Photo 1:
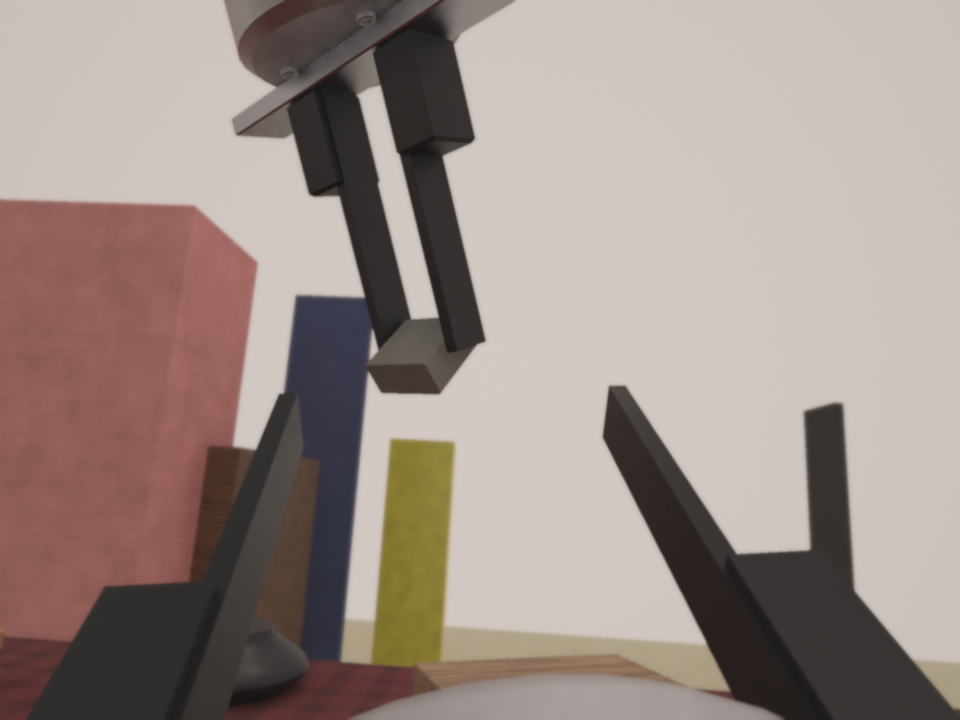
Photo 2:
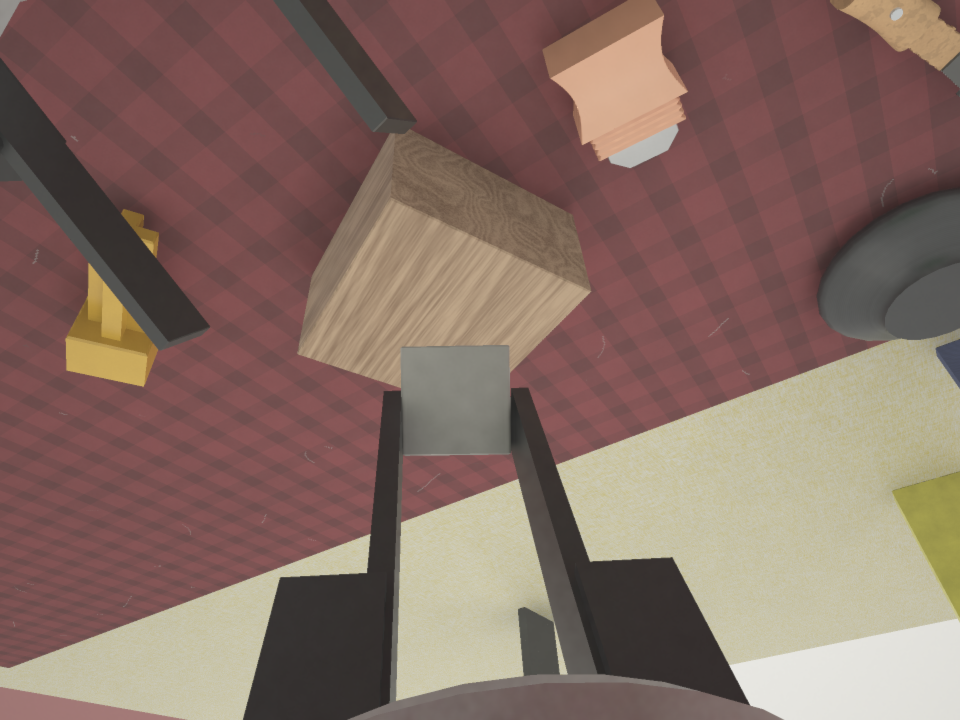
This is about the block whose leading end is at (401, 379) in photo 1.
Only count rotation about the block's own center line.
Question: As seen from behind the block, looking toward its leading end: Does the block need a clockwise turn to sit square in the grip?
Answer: Yes
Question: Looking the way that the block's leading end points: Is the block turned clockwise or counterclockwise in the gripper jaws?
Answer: Counterclockwise
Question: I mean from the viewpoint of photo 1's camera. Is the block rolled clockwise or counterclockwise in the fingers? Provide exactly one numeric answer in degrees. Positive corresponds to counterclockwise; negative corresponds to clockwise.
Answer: -7.1
